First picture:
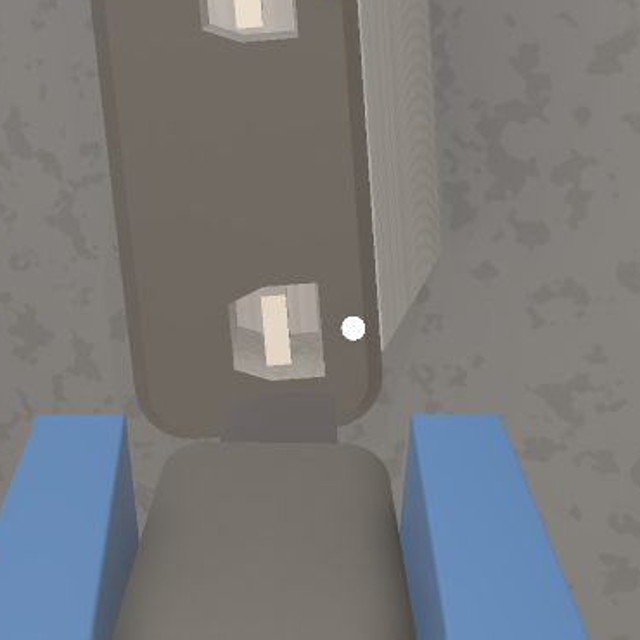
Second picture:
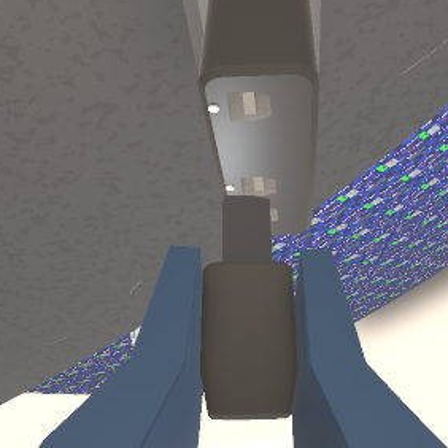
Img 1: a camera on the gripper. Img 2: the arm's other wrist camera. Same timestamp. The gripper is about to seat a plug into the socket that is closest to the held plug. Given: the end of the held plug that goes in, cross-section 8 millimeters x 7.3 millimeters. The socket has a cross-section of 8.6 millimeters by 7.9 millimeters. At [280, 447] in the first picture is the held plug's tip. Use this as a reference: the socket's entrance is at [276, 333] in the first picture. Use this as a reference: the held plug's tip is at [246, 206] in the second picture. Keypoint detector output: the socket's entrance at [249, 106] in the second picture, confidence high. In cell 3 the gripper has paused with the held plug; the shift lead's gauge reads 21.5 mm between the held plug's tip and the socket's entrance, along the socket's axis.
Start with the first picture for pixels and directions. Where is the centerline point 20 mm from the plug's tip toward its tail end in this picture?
[270, 624]

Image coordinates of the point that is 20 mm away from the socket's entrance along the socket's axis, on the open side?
[278, 429]

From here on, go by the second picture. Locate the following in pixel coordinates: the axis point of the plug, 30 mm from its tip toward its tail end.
[249, 392]

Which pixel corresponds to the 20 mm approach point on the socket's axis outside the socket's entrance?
[246, 200]

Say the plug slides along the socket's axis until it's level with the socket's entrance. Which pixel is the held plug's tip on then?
[249, 104]

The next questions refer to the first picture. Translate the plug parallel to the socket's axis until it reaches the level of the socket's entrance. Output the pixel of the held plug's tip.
[276, 340]

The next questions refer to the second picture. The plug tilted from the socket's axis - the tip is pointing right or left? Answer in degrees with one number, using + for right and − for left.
-2

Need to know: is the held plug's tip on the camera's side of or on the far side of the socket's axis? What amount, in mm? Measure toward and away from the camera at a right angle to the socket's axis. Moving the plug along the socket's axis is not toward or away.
camera's side, 0.6 mm

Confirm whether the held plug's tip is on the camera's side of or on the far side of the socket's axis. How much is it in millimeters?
camera's side, 0.6 mm

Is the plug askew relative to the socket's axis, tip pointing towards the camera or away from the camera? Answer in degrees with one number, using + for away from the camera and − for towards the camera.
0

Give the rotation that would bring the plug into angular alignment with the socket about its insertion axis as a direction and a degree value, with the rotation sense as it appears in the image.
anticlockwise 5 deg

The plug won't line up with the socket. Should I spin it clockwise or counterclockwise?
Spin it 5° counterclockwise.
